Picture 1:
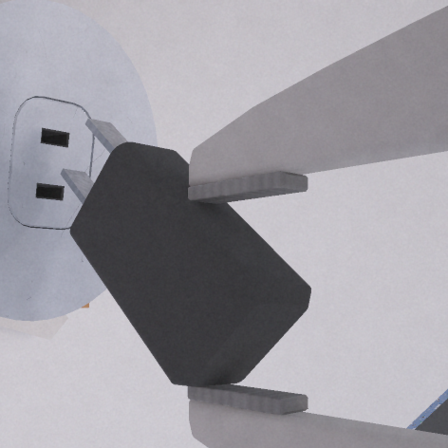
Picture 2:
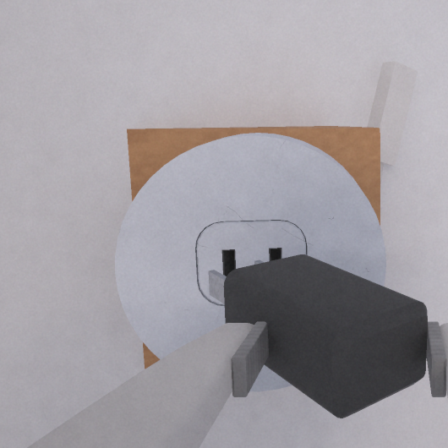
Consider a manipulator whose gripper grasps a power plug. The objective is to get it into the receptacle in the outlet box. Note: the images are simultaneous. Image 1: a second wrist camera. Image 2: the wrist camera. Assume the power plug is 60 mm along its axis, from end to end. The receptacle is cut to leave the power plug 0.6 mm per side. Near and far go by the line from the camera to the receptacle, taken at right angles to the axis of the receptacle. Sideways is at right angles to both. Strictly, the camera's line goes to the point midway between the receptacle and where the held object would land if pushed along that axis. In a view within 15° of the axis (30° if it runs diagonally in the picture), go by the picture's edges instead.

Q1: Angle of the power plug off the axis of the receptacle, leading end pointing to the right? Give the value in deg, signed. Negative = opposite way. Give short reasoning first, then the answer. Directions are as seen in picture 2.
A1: Leading end at (234, 276)
50 mm back along its center line: (356, 343)
If it were straight, that would be at (196, 360)
The difference has a component of 146.3 px to the right
At about 5.44 px/mm, that's 146.3 / 5.44 = 26.9 mm
Its rear end leans asin(26.9 / 50) = 33° that way, so its leading end points to the left
Final answer: -33
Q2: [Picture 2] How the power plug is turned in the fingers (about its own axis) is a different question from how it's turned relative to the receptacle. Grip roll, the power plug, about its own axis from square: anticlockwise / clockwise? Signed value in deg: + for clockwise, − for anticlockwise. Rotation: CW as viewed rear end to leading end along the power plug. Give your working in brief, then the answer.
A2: Across its leading end, its midline runs from (234, 264) to (234, 287)
Square in the fingers, that would run from (233, 264) to (235, 287)
So it's rolled about 2° clockwise
Final answer: 2
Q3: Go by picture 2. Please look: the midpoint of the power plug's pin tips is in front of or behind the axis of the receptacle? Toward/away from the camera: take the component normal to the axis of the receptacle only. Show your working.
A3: Picture 2: leading end at (234, 276), receptacle at (252, 263)
Picture 1: leading end at (84, 148), receptacle at (52, 165)
Let g be the gap along the axis, d the offset away from picture 2's camera, and s the offset to the right in picture 2
s ≈ -3.1 mm
In picture 2 it looks 4.6 mm out along the axis: 0.28 g + 0.96 d + 0.03 s = 4.6
In picture 1 it looks 7.0 mm out along the axis: 0.61 g - 0.68 d - 0.41 s = 7.0
Solving: g = 11.2 mm, d = 1.6 mm
Final answer: Behind
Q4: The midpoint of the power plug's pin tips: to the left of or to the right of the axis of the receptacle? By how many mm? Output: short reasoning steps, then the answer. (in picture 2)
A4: Leading end at (234, 276), receptacle at (252, 263)
Gap along the axis ≈ 11.4 mm
Pushed straight in, it lands at (239, 264)
Its miss has a component of 11.4 px to the left
Scale that way ≈ 3.65 px/mm
Offset = 11.4 / 3.65 = 3.1 mm
Final answer: Left, 3.1 mm
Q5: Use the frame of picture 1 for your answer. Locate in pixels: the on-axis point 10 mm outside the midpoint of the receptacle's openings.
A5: (79, 164)
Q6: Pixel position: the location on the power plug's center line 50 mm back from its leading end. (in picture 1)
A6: (213, 304)
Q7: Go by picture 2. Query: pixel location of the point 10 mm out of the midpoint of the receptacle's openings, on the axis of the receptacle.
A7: (248, 273)
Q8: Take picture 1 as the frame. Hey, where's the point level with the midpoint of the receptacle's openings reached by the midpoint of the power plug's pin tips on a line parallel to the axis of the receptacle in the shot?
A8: (53, 149)
